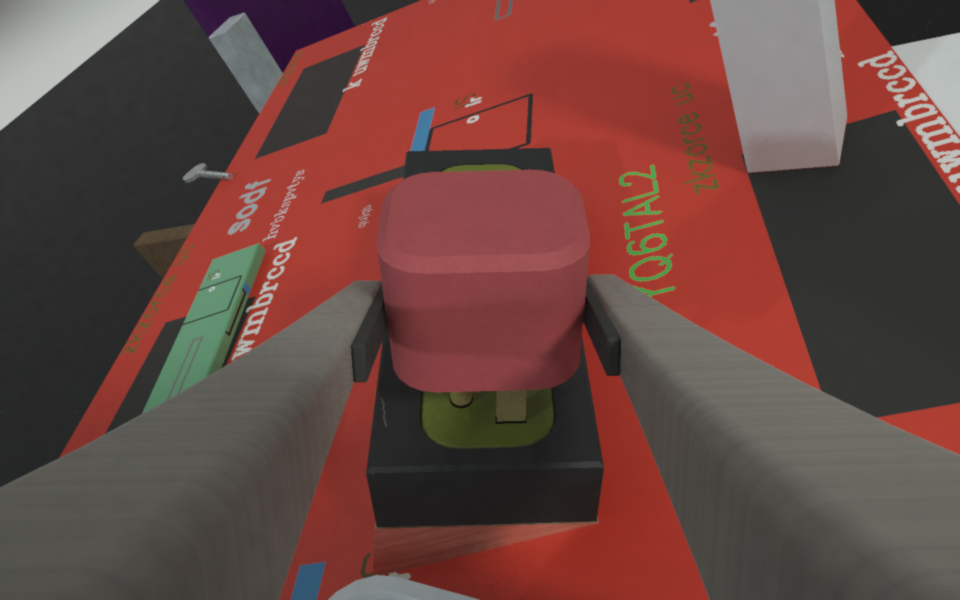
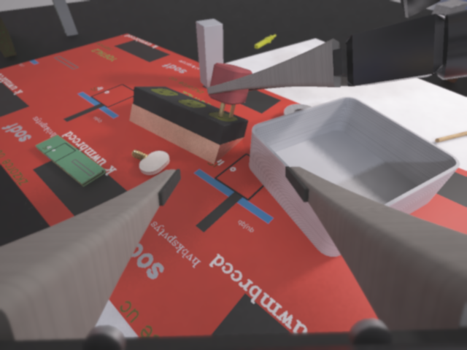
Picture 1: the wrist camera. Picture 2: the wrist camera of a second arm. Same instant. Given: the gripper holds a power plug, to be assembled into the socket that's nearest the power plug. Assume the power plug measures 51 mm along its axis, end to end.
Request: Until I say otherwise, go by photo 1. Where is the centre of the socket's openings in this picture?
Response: (487, 398)

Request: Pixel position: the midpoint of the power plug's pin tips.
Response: (487, 398)

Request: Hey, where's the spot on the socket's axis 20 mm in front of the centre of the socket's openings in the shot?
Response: (485, 334)

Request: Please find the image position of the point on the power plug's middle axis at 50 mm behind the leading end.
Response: (482, 215)

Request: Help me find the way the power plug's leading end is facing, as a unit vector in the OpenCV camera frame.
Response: [0.02, 0.76, 0.65]

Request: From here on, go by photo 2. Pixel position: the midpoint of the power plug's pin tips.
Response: (223, 116)

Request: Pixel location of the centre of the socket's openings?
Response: (223, 116)

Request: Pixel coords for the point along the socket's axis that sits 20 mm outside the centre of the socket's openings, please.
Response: (227, 98)

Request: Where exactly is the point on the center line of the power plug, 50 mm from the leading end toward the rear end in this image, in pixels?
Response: (233, 68)

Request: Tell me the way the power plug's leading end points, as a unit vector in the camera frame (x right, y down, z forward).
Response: [-0.23, 0.86, 0.45]

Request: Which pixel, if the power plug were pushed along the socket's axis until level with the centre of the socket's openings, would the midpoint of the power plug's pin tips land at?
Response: (223, 116)

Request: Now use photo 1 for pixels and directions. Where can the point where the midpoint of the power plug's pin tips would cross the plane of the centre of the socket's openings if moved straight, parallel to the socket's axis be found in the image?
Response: (487, 398)
